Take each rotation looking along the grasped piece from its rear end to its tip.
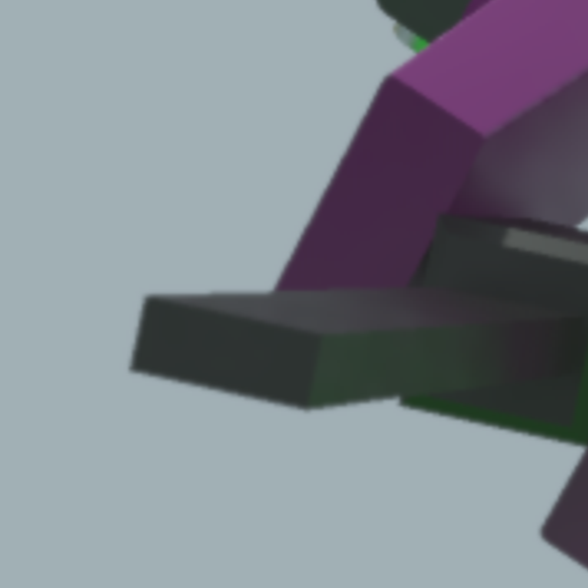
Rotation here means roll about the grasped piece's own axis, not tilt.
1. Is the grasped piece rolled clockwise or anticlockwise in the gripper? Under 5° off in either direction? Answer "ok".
Clockwise
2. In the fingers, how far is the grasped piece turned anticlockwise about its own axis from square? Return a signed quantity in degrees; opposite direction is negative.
-21
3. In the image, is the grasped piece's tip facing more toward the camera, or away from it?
Toward
